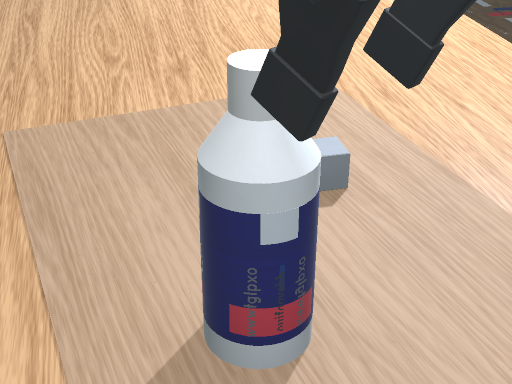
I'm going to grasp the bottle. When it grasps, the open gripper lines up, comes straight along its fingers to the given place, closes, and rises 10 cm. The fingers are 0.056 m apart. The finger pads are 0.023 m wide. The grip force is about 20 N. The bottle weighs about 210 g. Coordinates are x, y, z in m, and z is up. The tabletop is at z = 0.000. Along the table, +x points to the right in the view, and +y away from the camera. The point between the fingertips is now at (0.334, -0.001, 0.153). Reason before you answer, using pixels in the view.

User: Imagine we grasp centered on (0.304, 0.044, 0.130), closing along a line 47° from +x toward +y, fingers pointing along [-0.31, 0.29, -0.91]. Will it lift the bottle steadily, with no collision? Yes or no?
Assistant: Open fingertips: (212, 119) and (300, 83)
Their height above the table: 0.130 m
Way in: clear.
The fingers overlap it by 0.023 m from their tips.
Width at the pads: 0.027 m
Once gripped, the pads press on it head-on.
Weight: about 210 g
Center of mass: (258, 231)
The pads can hold that.
Answer: Yes
